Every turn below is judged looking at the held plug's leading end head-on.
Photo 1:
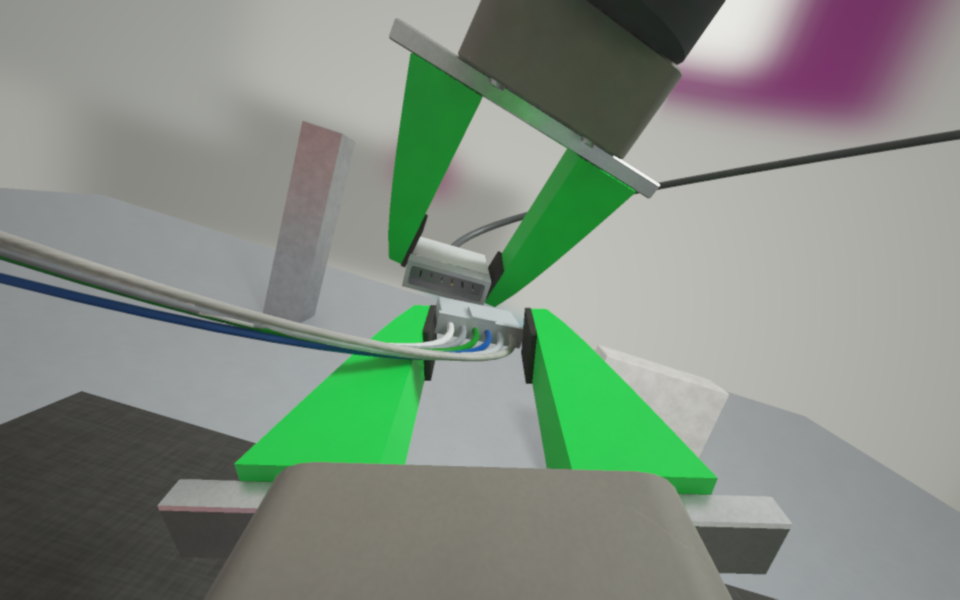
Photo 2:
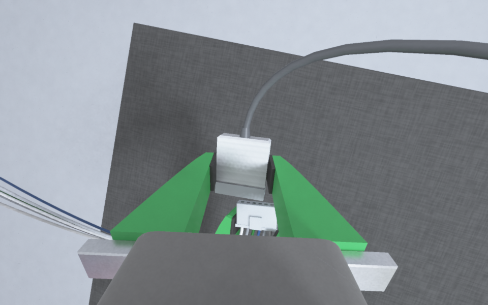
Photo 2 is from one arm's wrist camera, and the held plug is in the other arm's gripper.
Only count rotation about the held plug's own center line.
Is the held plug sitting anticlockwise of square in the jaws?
Yes

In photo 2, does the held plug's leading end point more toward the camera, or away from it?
Toward
